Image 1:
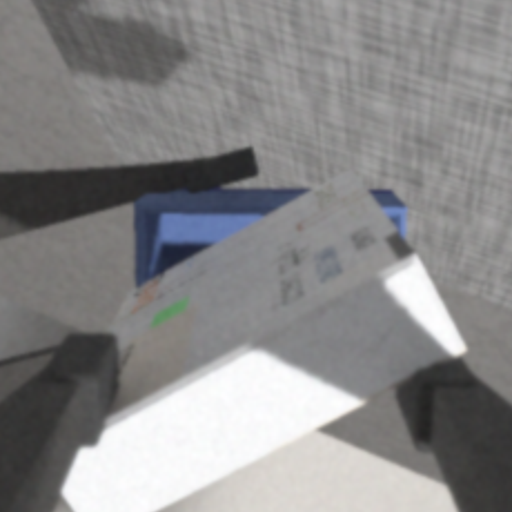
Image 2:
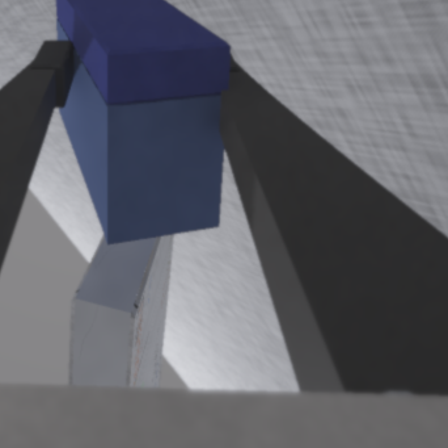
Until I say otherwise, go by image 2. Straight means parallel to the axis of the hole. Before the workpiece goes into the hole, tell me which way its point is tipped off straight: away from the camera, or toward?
Toward
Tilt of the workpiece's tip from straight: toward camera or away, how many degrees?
Toward, 1.6°
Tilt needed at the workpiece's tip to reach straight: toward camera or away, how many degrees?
Away, 1.6°
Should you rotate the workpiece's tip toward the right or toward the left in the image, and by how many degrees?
Toward the left, 2.7°
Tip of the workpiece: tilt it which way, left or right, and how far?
2.7° to the left
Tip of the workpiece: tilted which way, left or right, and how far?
2.7° to the right
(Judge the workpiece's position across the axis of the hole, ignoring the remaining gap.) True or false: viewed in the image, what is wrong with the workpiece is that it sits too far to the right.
True
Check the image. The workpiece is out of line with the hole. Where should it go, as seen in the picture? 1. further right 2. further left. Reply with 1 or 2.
2
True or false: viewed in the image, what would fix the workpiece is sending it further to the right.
False
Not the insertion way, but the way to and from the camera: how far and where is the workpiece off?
2.0 mm too close to the camera
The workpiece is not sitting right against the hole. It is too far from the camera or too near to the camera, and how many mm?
Too near to the camera, by 2.0 mm.
